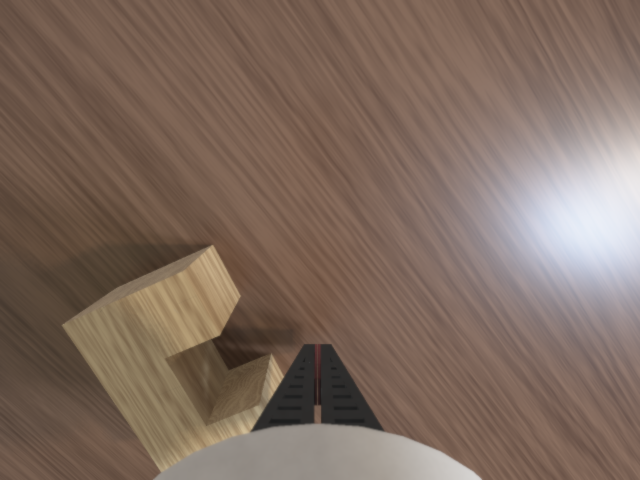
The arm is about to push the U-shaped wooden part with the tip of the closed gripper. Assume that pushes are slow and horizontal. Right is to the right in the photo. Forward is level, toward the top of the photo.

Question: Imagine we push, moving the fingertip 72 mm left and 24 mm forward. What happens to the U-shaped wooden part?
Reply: It slides, and turns counterclockwise by about 45° (seen from above).

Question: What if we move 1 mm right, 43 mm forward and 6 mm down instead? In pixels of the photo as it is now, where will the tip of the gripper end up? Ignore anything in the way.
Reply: (318, 251)

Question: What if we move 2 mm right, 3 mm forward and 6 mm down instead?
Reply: (321, 342)
